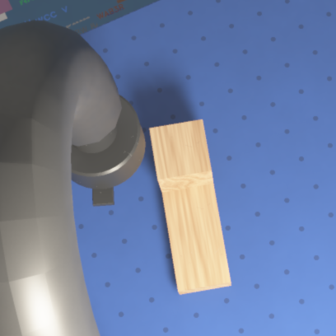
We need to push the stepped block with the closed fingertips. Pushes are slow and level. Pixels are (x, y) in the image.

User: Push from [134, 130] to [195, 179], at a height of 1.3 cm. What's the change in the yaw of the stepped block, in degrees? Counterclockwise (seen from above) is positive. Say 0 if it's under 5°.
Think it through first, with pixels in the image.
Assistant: In the image, it goes mostly right.
The center of mass is at [187, 188].
The push's line passes above the center of mass.
Pushing right, above the center of mass, turns it clockwise.
Answer: -18
